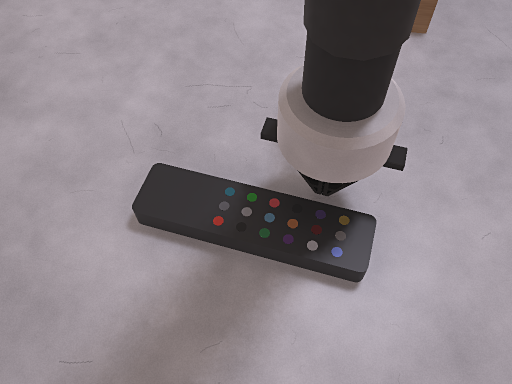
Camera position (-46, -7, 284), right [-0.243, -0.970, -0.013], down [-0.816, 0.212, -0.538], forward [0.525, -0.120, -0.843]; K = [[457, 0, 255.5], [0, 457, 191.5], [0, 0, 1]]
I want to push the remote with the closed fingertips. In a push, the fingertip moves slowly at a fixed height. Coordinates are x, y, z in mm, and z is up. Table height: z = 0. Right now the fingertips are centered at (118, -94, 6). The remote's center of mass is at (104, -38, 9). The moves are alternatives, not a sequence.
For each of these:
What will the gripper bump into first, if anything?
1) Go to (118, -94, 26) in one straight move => Nothing
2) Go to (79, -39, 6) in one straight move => The remote
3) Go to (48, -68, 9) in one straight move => The remote
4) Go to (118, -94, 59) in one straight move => Nothing
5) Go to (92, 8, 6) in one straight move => The remote
